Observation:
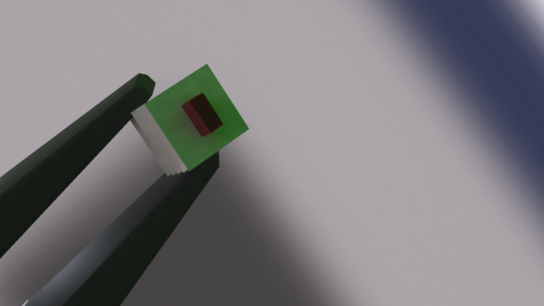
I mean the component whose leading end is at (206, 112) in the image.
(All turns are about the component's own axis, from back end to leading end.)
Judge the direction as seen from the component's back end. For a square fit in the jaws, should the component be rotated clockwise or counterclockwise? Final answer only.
clockwise
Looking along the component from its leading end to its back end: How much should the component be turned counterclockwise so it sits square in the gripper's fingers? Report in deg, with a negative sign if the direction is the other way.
16
